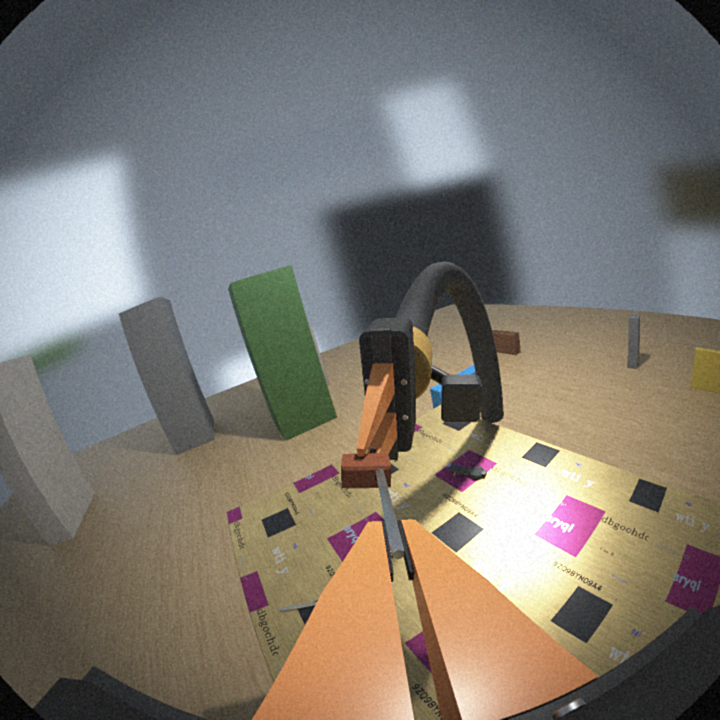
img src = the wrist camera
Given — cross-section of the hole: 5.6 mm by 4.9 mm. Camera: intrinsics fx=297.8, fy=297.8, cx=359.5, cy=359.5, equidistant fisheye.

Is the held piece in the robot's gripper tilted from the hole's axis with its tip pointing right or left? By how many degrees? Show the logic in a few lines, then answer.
Tip at (379, 472)
50 mm back along its center line: (390, 518)
If it were straight, that would be at (388, 520)
The difference has a component of 1.8 px right
At about 2.59 px/mm, that's 1.8 / 2.59 = 0.7 mm
Its back end leans asin(0.7 / 50) = 1° that way, so its tip points left
Answer: left, 1 degree
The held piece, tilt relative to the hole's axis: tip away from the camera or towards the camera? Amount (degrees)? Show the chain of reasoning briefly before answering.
Tip at (379, 472)
50 mm back along its center line: (390, 518)
If it were straight, that would be at (388, 520)
The difference has a component of 1.6 px towards the camera
At about 2.07 px/mm, that's 1.6 / 2.07 = 0.8 mm
Its back end leans asin(0.8 / 50) = 1° that way, so its tip points away from the camera
Answer: away, 1 degree
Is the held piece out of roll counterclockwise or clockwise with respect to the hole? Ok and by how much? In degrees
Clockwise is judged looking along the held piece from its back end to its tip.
Can't tell exactly from this view: probably between 40 degrees clockwise and 10 degrees clockwise. A closer look or another angle would help.
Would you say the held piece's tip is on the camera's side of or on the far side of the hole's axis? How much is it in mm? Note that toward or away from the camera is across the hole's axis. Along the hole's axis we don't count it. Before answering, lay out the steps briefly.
Tip at (379, 472), hole at (378, 477)
Gap along the axis ≈ 2.4 mm
Pushed straight in, it lands at (379, 470)
Its miss has a component of 6.7 px towards the camera
Scale that way ≈ 1.62 px/mm
Offset = 6.7 / 1.62 = 4.1 mm
Answer: camera's side, 4.1 mm
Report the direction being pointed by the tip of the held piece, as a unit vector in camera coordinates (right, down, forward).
[-0.02, -0.01, 1.00]
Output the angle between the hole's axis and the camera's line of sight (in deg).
24 degrees
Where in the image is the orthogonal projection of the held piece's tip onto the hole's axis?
(379, 478)
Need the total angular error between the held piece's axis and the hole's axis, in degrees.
1 degree
